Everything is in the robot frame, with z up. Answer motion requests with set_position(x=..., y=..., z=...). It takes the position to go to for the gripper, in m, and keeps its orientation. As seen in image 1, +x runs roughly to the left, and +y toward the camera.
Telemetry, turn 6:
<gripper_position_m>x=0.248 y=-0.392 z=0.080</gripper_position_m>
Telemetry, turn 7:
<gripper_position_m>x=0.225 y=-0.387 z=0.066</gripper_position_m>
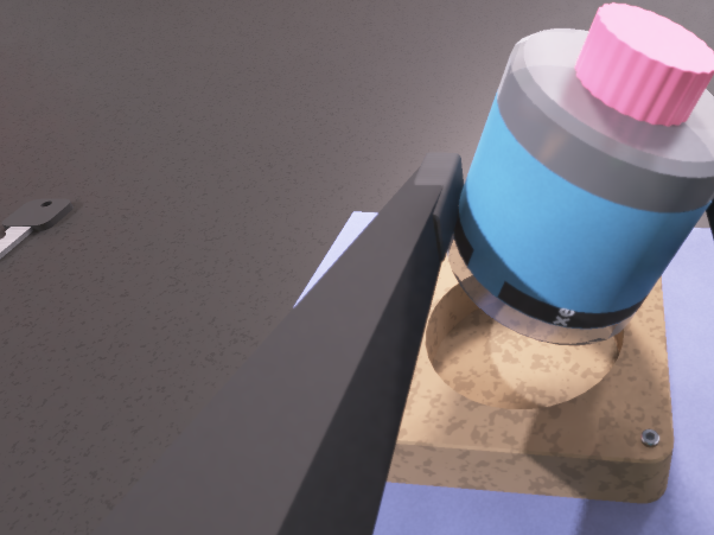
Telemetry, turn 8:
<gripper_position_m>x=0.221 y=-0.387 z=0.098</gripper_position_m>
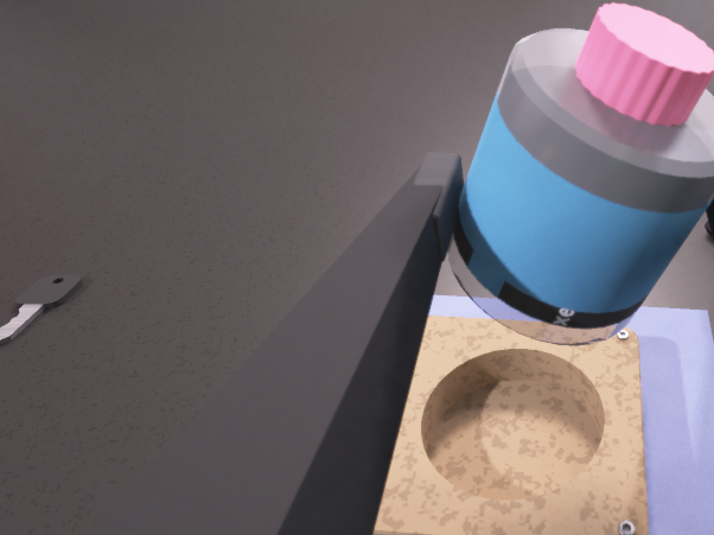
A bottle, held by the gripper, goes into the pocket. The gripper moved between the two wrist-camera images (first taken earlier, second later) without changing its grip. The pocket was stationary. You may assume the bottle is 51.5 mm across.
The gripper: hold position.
set_position(x=0.221, y=-0.387, z=0.098)
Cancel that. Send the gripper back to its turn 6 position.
set_position(x=0.248, y=-0.392, z=0.080)
